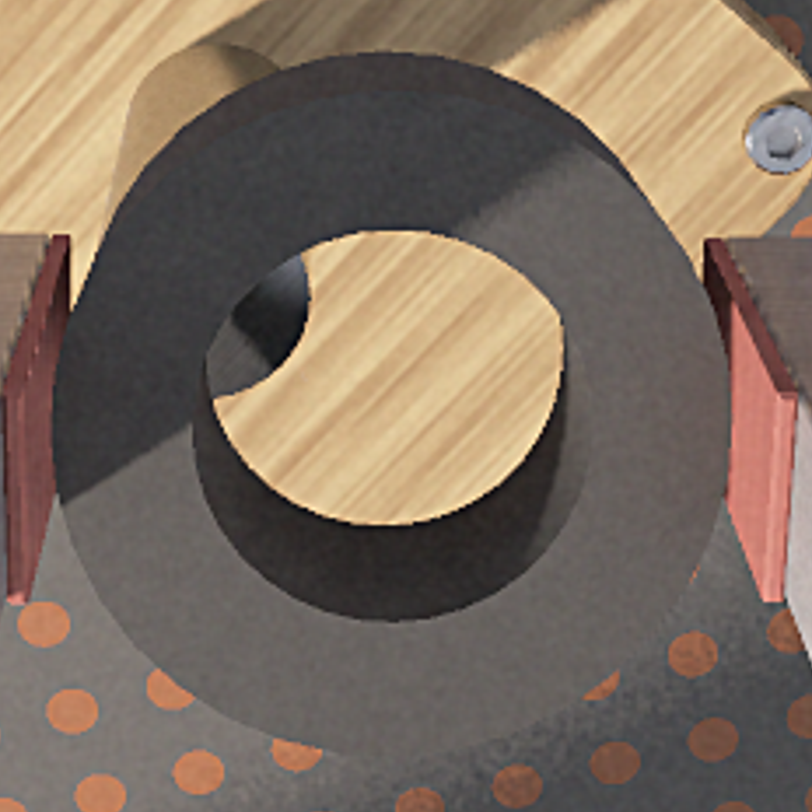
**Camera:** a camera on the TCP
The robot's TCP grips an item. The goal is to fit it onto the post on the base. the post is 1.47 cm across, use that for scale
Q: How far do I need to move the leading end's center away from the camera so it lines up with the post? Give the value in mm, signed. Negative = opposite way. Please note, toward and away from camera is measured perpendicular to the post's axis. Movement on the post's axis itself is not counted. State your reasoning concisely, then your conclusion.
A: Leading end at (384, 351), post at (199, 298)
Gap along the axis ≈ 6.5 mm
Pushed straight on, it lands at (380, 305)
Its miss has a component of 7.6 px farther from the camera
Scale that way ≈ 13.95 px/mm
Offset = 7.6 / 13.95 = 0.5 mm
So: -0.5

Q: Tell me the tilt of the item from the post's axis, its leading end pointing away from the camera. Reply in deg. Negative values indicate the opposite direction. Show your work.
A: If it were straight, the item would be seen about 27° from end-on
It's seen about 18° from end-on
Its tail end leans 27 - 18 = 9° closer to the camera, so its leading end points farther from the camera
So: 9

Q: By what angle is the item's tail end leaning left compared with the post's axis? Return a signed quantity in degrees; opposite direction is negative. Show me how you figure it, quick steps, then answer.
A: Leading end at (384, 351)
10 mm back along its center line: (390, 404)
If it were straight, that would be at (392, 431)
The difference has a component of 1.8 px left
At about 17.21 px/mm, that's 1.8 / 17.21 = 0.1 mm
Its tail end leans asin(0.1 / 10) = 1° that way, so its leading end points right
So: 1
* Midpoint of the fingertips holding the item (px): (387, 326)
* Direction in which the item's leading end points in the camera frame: [-0.03, -0.08, 1.00]
